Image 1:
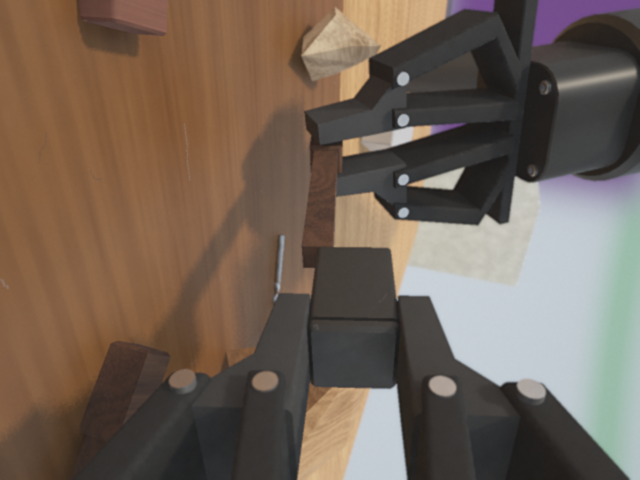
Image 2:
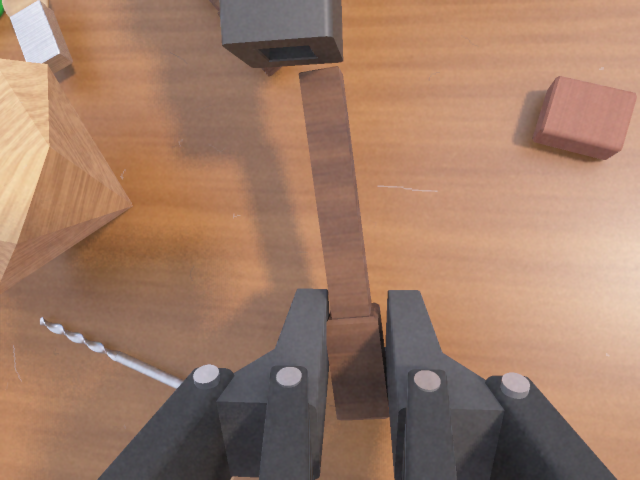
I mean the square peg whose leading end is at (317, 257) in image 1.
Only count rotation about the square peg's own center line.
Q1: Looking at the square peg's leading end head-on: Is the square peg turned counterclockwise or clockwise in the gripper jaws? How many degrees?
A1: 4.4 degrees clockwise
